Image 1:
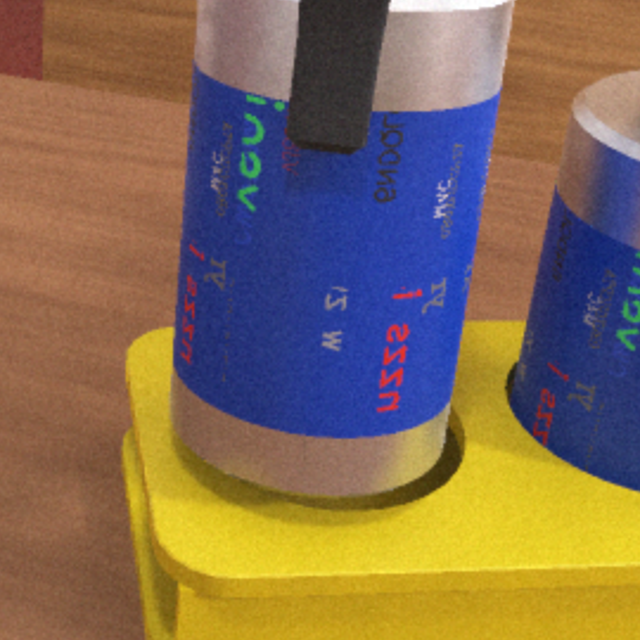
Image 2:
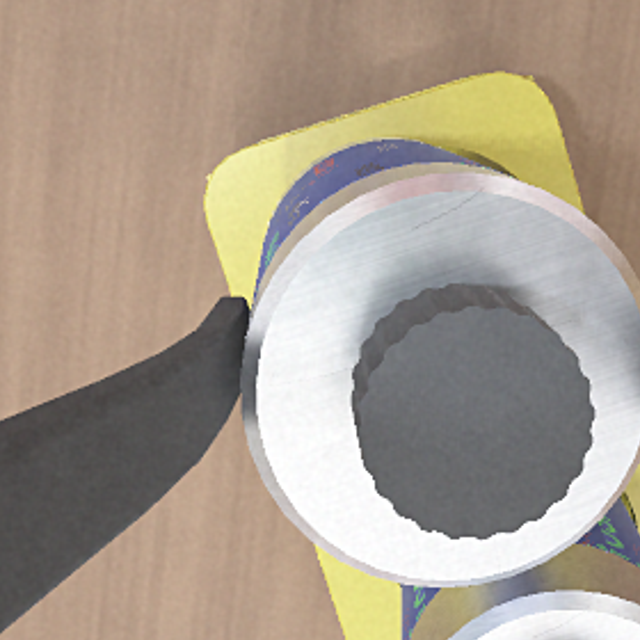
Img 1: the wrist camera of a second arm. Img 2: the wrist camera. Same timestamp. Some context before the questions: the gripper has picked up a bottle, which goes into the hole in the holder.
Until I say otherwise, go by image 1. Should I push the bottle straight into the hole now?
Not yet. Tilt the bottle's rear end 6° towards the camera, pivoting on its leading end. Shift the bottle 3.7 mm right and 9.7 mm away from the camera. Then guide it straight in.
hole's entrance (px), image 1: (323, 419)
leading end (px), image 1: (303, 427)
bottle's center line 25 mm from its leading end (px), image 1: (317, 310)
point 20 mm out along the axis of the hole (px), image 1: (334, 335)
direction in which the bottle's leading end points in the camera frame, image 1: [-0.04, 0.93, 0.35]
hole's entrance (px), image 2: (430, 271)
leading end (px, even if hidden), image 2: (386, 258)
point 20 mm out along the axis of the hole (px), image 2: (433, 291)
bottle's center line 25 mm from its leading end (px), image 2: (399, 281)
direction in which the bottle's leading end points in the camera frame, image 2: [-0.11, -0.10, 0.99]
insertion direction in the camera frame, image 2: [0.00, -0.11, 0.99]
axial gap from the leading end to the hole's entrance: 4.2 mm
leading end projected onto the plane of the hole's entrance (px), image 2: (386, 254)
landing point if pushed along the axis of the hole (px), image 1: (301, 445)
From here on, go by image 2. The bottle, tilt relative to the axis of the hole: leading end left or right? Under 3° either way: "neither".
left
